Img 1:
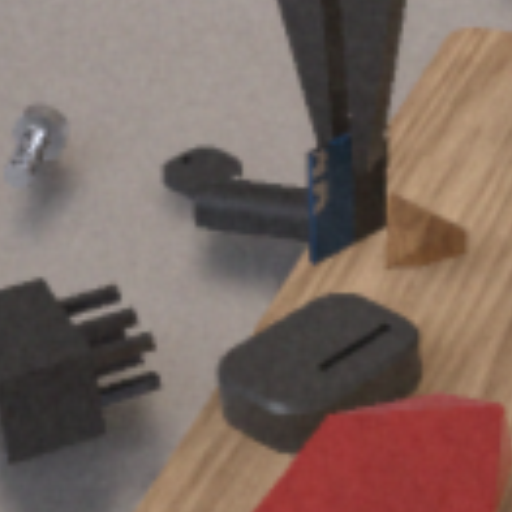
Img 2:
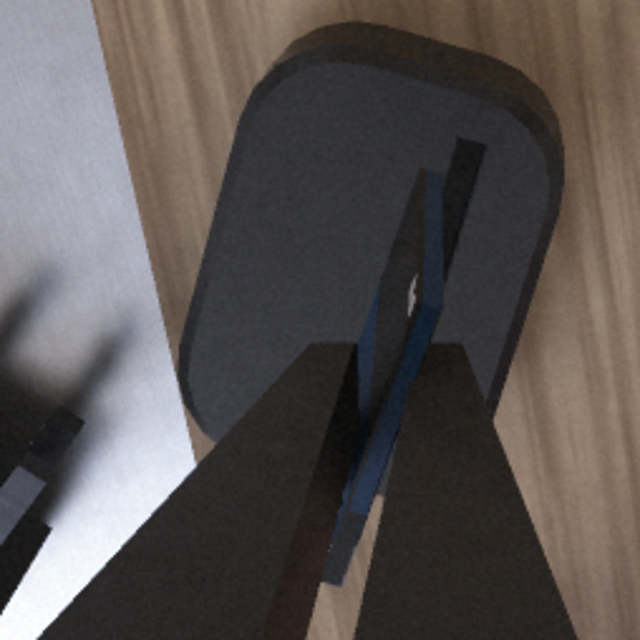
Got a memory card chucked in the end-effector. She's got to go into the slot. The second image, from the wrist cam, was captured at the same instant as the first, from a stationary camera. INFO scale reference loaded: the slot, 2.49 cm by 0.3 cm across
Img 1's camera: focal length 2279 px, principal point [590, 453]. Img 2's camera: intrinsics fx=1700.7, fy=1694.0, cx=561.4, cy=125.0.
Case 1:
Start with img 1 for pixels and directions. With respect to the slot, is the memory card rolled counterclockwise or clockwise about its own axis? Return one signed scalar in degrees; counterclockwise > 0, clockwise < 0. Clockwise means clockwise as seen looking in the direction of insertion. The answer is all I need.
-3

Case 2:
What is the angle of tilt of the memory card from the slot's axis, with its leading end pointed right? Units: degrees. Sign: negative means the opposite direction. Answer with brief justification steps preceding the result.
Leading end at [348, 245]
30 mm back along its center line: [347, 142]
If it were straight, that would be at [341, 138]
The difference has a component of 6.5 px right
At about 4.24 px/mm, that's 6.5 / 4.24 = 1.5 mm
Its back end leans asin(1.5 / 30) = 3° that way, so its leading end points left
=> -3

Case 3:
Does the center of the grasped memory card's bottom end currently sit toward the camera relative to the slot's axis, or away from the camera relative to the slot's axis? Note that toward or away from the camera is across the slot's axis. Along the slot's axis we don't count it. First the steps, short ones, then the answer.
Img 1: leading end at [348, 245], slot at [355, 346]
Img 2: leading end at [389, 288], slot at [440, 248]
Let g be the gap along the axis, d the offset away from img 1's camera, and s the offset to the right in img 1
s ≈ 0.3 mm
In img 1 it looks 24.8 mm out along the axis: 0.81 g + 0.58 d = 24.8
In img 2 it looks 4.5 mm out along the axis: 0.33 g - 0.69 d - 0.64 s = 4.5
Solving: g = 26.4 mm, d = 5.8 mm
=> Away

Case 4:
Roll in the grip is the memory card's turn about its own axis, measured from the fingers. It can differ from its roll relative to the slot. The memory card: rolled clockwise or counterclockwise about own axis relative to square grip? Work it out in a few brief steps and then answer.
Across its leading end, its midline runs from [312, 264] to [384, 225]
Square in the fingers, that would run from [325, 270] to [371, 219]
So it's rolled about 20° clockwise
=> Clockwise

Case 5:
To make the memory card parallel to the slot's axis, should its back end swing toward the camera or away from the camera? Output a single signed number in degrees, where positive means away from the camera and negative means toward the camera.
3

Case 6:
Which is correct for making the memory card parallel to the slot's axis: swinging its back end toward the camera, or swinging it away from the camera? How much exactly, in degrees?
Away, 3 deg
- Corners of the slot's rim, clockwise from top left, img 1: [315, 366], [385, 322], [394, 326], [323, 370]
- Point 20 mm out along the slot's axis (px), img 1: [350, 279]
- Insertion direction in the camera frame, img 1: [0.00, 0.78, 0.62]
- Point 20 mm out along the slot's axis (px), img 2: [426, 316]
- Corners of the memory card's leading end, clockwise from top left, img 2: [419, 166], [441, 173], [360, 405], [338, 398]
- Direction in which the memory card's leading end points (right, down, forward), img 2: [-0.07, -0.28, 0.96]
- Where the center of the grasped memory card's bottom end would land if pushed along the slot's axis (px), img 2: [413, 201]
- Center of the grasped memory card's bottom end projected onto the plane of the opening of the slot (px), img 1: [355, 332]
